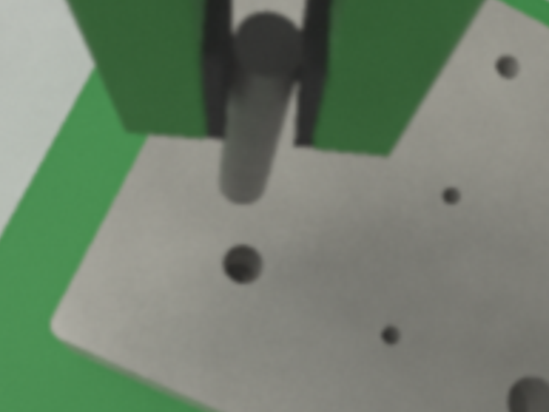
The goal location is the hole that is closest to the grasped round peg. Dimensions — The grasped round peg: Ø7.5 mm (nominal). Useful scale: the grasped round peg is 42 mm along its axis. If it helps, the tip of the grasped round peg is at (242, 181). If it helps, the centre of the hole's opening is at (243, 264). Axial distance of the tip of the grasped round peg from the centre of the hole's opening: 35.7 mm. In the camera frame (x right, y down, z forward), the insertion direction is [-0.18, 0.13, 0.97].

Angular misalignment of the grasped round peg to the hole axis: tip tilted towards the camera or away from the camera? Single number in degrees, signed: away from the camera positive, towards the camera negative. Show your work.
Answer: Tip at (242, 181)
30 mm back along its center line: (259, 94)
If it were straight, that would be at (259, 94)
The difference has a component of 0.0 px away from the camera
At about 7.99 px/mm, that's 0.0 / 7.99 = 0.0 mm
Its top leans asin(0.0 / 30) = 0° that way
Answer: 0
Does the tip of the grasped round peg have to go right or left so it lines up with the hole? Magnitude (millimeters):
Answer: right, 3.3 mm
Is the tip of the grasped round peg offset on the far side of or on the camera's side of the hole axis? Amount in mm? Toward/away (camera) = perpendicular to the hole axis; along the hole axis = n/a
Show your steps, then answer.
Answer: Tip at (242, 181), hole at (243, 264)
Gap along the axis ≈ 35.7 mm
Pushed straight in, it lands at (230, 243)
Its miss has a component of 16.9 px away from the camera
Scale that way ≈ 4.96 px/mm
Offset = 16.9 / 4.96 = 3.4 mm
Answer: far side, 3.4 mm
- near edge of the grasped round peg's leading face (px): (236, 204)
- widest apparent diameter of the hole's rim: 41 px
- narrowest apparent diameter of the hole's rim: 39 px
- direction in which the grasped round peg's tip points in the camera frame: [-0.18, 0.13, 0.97]
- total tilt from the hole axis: 0°
